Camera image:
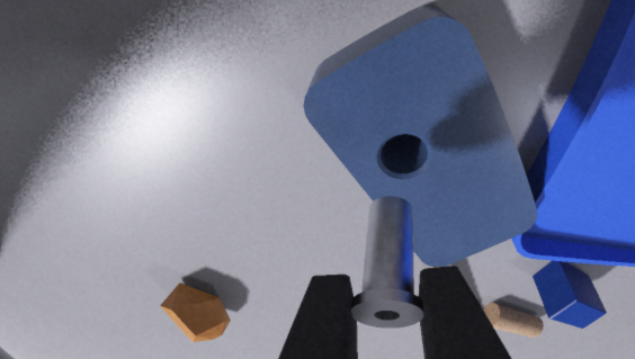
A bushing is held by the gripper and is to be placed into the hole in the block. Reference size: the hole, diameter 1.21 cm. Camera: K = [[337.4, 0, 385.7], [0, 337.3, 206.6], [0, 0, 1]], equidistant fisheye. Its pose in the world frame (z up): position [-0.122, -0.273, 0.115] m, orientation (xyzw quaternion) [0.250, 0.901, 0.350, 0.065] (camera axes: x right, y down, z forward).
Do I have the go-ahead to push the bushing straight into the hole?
Not yet. Tilt the bushing's rear end 6 degrees to the right and 7 degrees nearer to the camera, pivoting on its tip. Shift the bushing 4.9 mm to the right. Then slide it straight in.
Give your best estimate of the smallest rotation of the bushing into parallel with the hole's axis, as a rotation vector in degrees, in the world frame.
[4, -8, 0]
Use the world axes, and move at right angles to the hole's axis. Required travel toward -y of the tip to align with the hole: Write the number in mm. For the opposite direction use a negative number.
-1.8
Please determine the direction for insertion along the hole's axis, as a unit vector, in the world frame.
[0.00, 0.00, -1.00]
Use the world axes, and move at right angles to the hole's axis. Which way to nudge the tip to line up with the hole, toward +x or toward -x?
-x
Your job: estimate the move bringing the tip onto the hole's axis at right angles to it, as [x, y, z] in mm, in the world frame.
[-4.6, 1.8, 0.0]
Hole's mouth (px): (404, 156)
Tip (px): (390, 211)
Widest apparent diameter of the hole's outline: 48 px
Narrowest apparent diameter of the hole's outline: 40 px
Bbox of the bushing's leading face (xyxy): [369, 196, 412, 224]
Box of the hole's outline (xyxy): [380, 136, 428, 176]
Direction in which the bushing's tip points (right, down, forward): [0.04, -0.75, 0.66]
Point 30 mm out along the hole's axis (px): (421, 246)
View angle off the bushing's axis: 49 degrees
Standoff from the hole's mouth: 19.3 mm
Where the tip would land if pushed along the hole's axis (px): (385, 159)
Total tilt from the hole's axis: 9 degrees
